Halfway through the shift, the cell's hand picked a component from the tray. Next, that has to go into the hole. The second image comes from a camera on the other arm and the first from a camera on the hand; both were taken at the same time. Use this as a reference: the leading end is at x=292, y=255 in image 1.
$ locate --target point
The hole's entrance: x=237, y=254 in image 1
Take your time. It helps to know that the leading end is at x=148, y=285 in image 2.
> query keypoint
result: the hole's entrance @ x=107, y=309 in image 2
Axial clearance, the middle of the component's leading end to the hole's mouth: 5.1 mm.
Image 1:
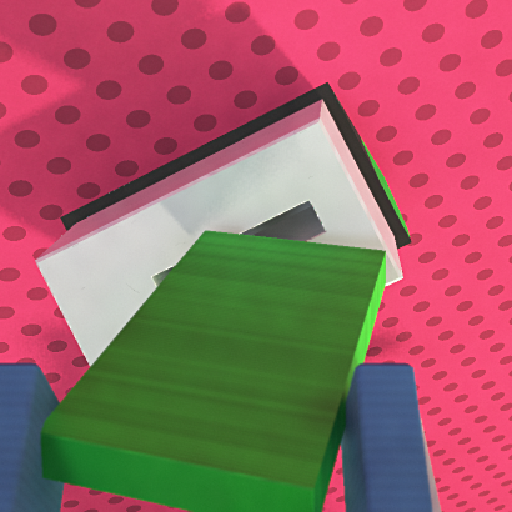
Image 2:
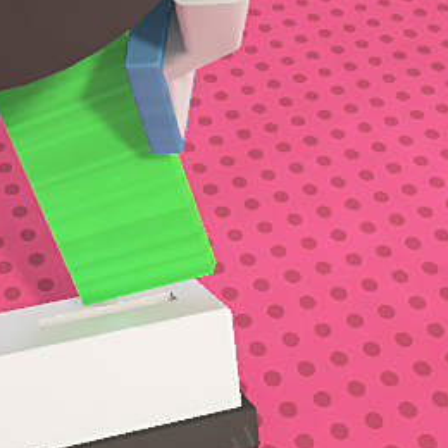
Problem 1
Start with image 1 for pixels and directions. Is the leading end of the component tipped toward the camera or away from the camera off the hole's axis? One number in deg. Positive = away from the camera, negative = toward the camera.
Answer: -10
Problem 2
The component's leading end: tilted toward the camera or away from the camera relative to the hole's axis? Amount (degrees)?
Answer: toward, 10 deg
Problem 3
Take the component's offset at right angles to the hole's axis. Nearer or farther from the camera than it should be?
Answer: nearer
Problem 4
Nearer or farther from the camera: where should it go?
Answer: farther
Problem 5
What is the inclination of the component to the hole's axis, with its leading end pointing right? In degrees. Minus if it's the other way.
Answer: 9
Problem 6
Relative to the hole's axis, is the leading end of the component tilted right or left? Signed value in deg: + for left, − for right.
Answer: -9
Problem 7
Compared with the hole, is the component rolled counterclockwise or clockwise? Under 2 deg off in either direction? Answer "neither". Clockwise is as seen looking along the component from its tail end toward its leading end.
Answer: clockwise
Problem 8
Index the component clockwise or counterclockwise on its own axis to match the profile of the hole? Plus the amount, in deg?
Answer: counterclockwise, 28 deg
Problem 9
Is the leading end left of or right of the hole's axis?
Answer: right
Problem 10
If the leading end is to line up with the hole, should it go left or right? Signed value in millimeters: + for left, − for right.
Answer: 10
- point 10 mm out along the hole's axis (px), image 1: x=230, y=272
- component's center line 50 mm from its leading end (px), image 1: x=197, y=428
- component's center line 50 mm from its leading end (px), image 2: x=71, y=91
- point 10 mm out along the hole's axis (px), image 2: x=101, y=271
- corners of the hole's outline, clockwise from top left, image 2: x=38, y=319, x=170, y=292, x=177, y=299, x=41, y=327
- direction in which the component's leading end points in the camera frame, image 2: [0.36, 0.84, 0.39]
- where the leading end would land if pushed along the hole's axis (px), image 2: x=151, y=304
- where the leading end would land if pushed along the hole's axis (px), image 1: x=294, y=246
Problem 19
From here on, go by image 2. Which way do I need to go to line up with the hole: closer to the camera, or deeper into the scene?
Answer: Deeper into the scene.
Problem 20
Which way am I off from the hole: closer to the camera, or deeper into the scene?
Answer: Closer to the camera.
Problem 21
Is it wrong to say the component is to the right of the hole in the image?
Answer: No
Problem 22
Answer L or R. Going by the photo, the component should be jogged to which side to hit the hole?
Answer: L
